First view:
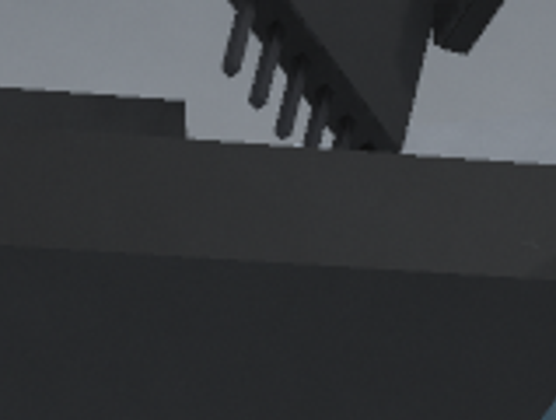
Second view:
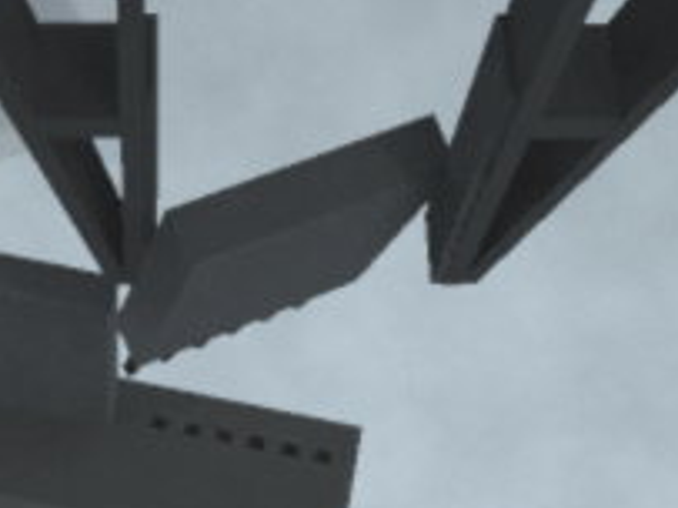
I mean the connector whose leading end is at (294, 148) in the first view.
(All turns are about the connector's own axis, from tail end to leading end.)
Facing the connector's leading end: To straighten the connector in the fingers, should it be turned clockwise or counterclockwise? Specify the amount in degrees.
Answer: 26 degrees counterclockwise
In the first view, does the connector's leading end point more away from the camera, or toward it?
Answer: toward
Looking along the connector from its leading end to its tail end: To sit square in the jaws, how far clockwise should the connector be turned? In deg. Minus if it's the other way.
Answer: -26
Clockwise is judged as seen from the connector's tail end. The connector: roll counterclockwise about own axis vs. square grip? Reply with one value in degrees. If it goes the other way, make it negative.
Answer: 26
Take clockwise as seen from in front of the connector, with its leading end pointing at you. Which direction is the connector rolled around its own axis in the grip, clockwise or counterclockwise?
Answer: clockwise
